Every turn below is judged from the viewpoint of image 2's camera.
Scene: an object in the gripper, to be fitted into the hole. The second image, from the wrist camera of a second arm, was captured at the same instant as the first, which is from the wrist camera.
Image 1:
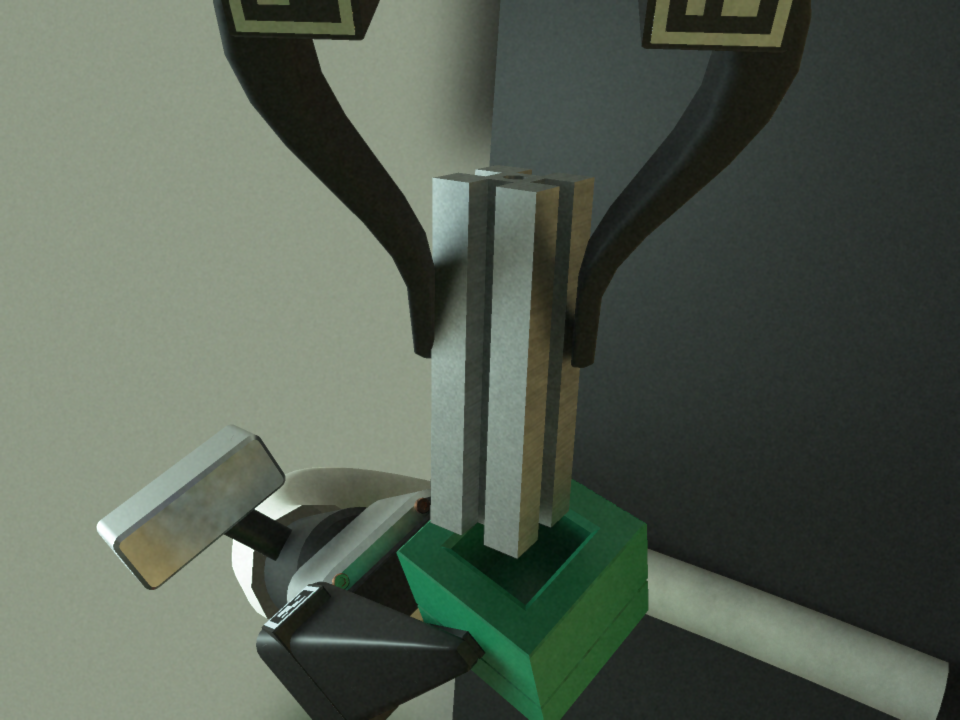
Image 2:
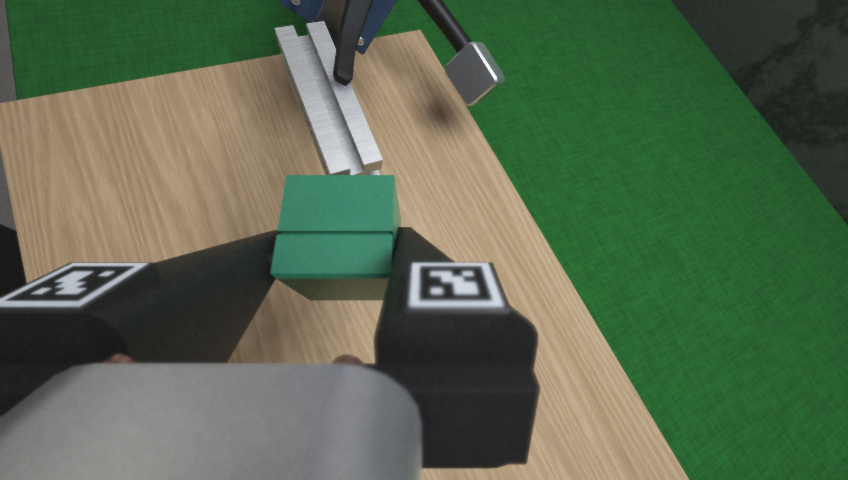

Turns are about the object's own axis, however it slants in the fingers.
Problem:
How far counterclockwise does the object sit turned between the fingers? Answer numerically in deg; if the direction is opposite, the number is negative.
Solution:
28
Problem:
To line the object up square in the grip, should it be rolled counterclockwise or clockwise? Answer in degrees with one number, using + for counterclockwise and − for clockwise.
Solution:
-28
